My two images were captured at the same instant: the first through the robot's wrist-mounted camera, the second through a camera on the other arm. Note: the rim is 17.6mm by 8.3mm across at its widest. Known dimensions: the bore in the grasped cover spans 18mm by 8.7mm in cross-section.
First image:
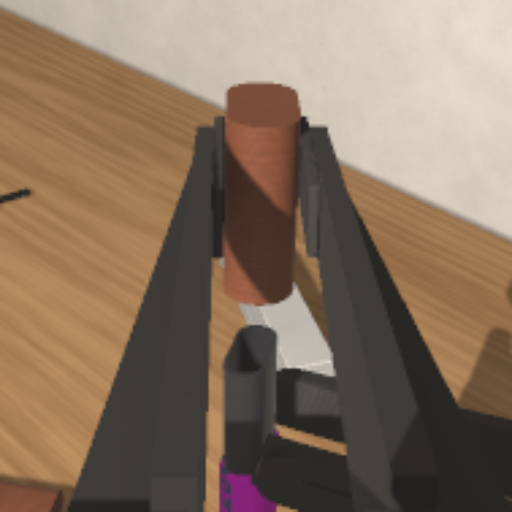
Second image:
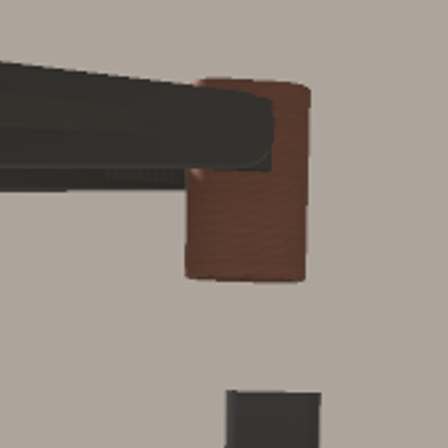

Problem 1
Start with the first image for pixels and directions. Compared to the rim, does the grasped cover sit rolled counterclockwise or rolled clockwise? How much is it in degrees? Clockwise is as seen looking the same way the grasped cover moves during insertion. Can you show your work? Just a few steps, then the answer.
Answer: Across its leading end, its midline runs from [223, 273] to [291, 274]
Matched to the rim, that would run from [224, 269] to [291, 279]
So it's rolled about 15° counterclockwise
Answer: 15 degrees counterclockwise
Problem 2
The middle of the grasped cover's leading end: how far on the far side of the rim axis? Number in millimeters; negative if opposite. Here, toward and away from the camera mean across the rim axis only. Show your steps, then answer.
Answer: The first image: leading end at [257, 274], rim at [250, 349]
The second image: leading end at [245, 279], rim at [273, 391]
Let g be the gap along the axis, d the offset away from the first image's camera, and s the offset to the right in the first image
s ≈ 1.1 mm
In the first image it looks 13.5 mm out along the axis: 0.83 g + 0.56 d = 13.5
In the second image it looks -5.6 mm across the axis (right is positive): 0.99 d + 0.1 s = -5.6
Solving: g = 20.2 mm, d = -5.8 mm
Answer: -5.8
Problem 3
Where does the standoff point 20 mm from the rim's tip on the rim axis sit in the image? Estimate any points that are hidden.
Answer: [251, 259]
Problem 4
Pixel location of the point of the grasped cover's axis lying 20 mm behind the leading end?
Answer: [260, 174]
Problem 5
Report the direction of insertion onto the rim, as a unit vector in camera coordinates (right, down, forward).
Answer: [-0.01, 0.93, 0.36]
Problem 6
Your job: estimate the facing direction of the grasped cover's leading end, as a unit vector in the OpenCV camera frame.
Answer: [-0.02, 0.93, 0.36]
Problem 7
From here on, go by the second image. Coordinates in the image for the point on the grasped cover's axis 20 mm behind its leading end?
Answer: [247, 166]
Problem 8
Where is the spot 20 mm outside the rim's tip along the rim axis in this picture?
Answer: [276, 282]
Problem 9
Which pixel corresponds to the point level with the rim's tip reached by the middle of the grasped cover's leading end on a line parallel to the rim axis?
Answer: [242, 391]
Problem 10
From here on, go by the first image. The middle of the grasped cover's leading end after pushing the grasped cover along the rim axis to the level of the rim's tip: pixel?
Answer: [256, 367]
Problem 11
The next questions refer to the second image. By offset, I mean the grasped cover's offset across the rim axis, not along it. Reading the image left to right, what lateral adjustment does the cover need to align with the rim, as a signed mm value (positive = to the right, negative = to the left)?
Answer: +5.7 mm
